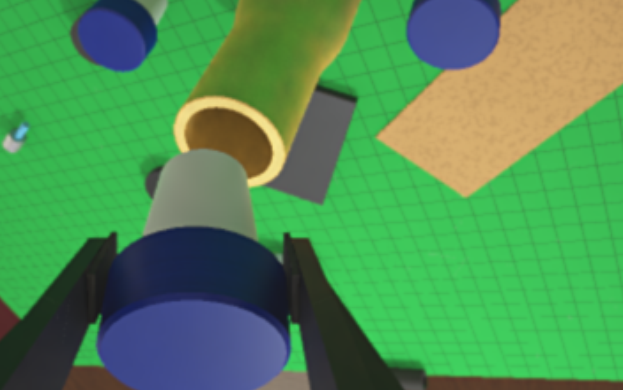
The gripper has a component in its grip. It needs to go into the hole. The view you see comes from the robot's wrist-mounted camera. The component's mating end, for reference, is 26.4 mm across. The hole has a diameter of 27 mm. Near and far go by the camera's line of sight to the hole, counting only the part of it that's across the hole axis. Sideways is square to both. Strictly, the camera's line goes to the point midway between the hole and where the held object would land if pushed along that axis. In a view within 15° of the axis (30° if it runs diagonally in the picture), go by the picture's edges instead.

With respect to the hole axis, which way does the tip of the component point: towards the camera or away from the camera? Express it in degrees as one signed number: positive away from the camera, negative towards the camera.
8

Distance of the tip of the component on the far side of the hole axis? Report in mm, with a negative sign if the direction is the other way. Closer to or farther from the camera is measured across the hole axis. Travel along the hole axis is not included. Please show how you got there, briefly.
Tip at (204, 181), hole at (228, 144)
Gap along the axis ≈ 27.7 mm
Pushed straight in, it lands at (240, 113)
Its miss has a component of 33.7 px towards the camera
Scale that way ≈ 2.57 px/mm
Offset = 33.7 / 2.57 = 13.1 mm
Answer: -13.1

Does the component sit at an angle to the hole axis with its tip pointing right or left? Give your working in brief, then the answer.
Tip at (204, 181)
30 mm back along its center line: (198, 282)
If it were straight, that would be at (153, 278)
The difference has a component of 41.8 px right
At about 4.79 px/mm, that's 41.8 / 4.79 = 8.7 mm
Its tail end leans asin(8.7 / 30) = 17° that way, so its tip points left
Answer: Left

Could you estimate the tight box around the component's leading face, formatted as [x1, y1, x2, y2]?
[160, 149, 247, 211]

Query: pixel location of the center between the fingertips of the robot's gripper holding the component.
(200, 252)

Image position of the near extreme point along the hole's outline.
(244, 114)
